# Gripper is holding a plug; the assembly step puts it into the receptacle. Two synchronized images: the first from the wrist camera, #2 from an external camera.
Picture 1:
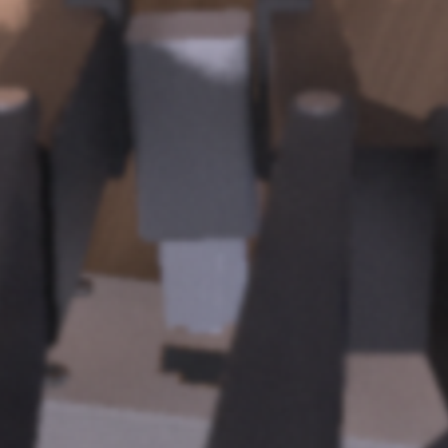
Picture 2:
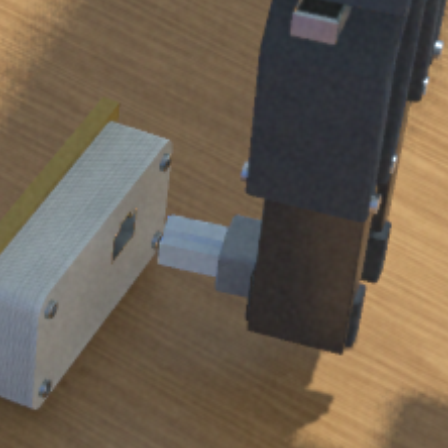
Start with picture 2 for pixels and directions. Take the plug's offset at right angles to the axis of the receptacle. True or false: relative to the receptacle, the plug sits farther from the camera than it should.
False
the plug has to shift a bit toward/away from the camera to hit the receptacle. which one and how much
away, 1.7 mm
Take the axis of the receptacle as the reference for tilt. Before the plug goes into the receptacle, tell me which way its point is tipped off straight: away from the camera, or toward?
Toward
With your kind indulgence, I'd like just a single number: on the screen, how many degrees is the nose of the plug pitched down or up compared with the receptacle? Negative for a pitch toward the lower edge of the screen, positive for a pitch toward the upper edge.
-7°
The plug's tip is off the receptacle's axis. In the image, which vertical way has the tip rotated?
Down
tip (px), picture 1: (207, 314)
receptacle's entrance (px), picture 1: (202, 362)
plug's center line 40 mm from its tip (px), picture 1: (190, 57)
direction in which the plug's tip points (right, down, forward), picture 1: [0.04, 0.95, 0.30]
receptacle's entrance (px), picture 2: (123, 236)
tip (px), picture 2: (163, 238)
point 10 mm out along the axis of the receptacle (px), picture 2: (160, 249)
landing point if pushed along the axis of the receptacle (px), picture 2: (125, 225)
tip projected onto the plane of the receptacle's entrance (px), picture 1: (198, 374)
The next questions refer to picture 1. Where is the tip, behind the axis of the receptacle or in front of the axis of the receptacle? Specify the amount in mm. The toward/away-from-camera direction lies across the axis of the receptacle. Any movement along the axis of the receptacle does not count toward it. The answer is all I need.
in front, 3.1 mm
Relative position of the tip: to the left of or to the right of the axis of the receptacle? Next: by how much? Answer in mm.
left, 0.4 mm
